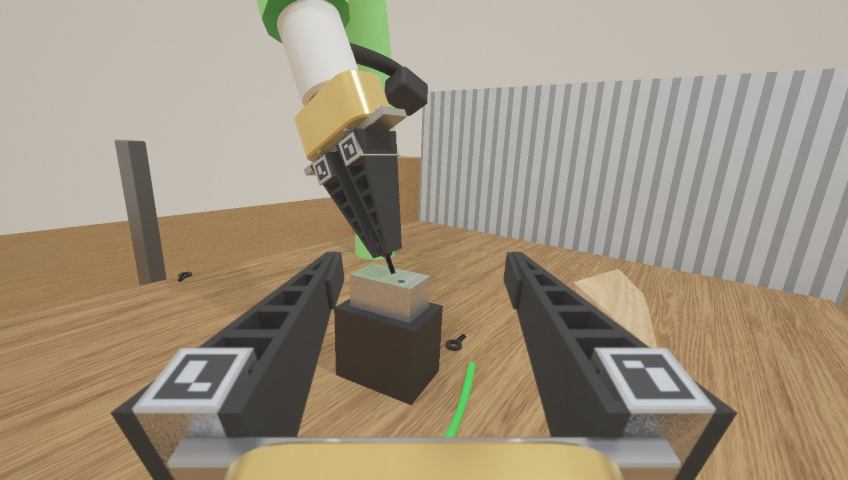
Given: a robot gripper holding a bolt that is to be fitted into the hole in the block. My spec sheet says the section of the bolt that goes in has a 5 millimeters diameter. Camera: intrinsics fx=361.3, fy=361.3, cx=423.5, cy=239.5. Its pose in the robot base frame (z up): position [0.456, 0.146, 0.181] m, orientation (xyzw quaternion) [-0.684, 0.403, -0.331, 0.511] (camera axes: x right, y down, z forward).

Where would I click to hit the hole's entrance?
(401,281)
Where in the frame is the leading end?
(393,273)
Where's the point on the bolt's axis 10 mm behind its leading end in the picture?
(388,260)
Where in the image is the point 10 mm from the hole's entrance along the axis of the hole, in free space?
(401,268)
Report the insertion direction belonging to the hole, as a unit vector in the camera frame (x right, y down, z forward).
[-0.04, 0.96, 0.26]
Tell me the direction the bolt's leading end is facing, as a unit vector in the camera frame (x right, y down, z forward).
[0.33, 0.94, -0.05]
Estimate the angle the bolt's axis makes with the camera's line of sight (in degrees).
89°
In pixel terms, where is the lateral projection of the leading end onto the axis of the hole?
(401,275)
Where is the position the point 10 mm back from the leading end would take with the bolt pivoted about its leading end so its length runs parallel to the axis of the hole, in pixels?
(393,260)
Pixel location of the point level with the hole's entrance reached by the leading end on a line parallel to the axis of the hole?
(393,279)
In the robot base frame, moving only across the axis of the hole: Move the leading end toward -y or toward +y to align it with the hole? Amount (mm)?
-y, 6.6 mm
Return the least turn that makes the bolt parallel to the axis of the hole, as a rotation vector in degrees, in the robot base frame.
[27, -6, 0]
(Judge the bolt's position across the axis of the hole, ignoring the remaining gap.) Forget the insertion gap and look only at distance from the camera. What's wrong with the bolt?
Too far from the camera.
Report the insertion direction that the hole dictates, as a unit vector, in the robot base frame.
[0.00, 0.00, -1.00]
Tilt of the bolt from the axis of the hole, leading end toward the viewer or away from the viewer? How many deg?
Can't tell exactly from this view: probably between 34° toward and 3° toward. A closer look or another angle would help.
